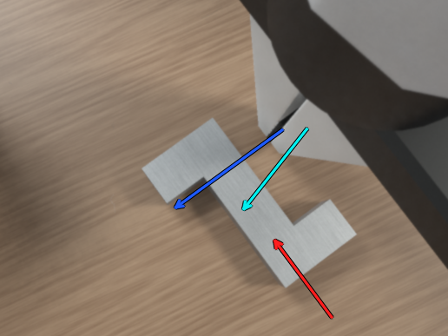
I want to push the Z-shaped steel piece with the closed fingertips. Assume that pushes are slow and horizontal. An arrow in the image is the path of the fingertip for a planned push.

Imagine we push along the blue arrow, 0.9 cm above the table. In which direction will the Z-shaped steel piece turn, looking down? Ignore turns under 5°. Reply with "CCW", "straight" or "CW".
CCW
